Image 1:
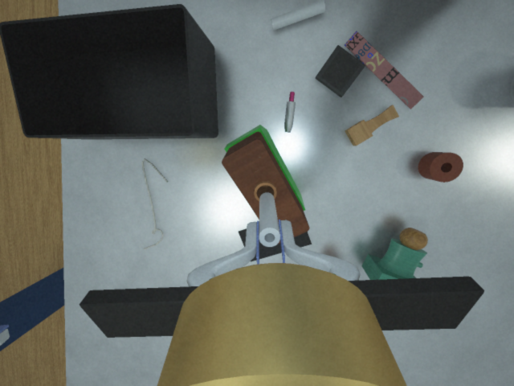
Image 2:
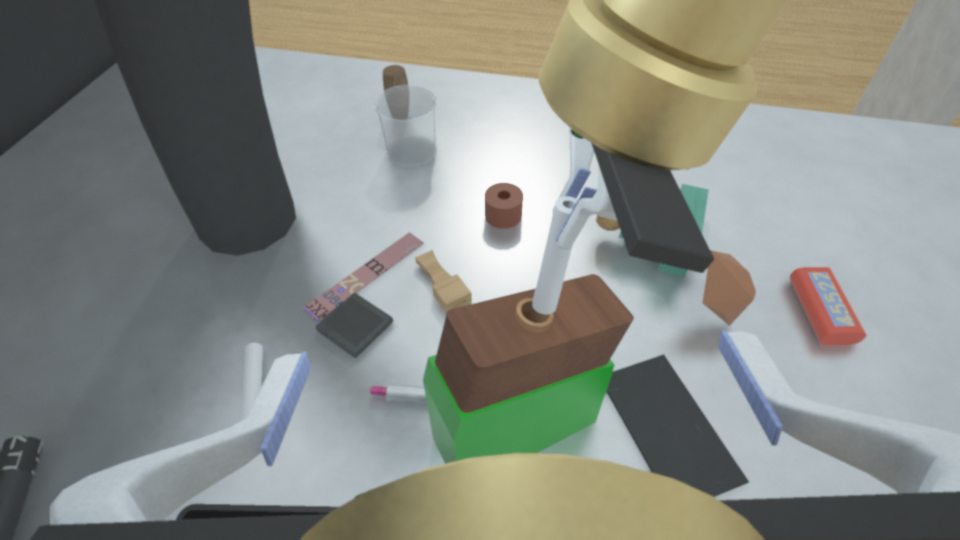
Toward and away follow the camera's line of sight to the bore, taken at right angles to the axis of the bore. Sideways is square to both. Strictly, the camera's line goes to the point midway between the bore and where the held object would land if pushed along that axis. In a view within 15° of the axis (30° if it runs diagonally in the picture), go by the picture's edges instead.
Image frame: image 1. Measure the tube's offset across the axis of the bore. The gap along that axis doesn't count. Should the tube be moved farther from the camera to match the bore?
No
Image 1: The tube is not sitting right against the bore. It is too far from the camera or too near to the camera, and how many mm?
Too far from the camera, by 3.1 mm.
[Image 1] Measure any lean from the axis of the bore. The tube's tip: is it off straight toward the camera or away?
Away, by 7°.
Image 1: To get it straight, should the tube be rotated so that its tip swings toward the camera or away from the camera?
Toward the camera
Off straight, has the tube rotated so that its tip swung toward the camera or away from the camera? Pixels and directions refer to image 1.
Away from the camera
